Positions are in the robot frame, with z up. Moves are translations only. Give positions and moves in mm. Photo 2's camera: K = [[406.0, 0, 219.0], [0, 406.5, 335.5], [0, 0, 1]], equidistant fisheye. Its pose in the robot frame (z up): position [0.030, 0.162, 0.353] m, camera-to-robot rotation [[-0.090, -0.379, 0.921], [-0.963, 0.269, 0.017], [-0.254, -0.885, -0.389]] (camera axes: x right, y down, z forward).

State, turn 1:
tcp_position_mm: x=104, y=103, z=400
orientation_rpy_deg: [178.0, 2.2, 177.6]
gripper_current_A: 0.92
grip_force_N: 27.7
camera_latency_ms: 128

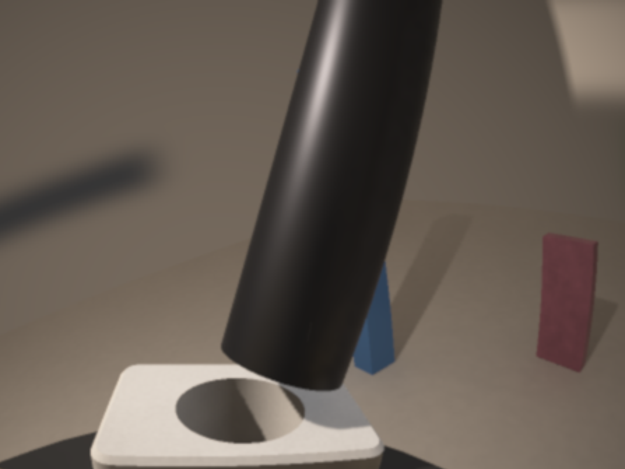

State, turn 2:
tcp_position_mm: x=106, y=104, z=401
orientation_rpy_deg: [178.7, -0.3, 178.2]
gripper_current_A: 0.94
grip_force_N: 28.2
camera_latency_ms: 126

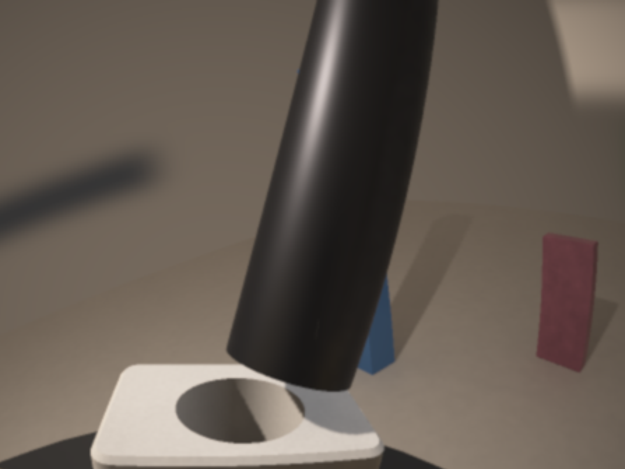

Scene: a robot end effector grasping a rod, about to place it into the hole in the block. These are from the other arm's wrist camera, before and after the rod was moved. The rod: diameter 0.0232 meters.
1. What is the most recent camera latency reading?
126 ms
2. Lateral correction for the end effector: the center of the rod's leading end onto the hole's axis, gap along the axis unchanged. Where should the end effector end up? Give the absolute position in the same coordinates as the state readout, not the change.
x=106, y=112, z=403
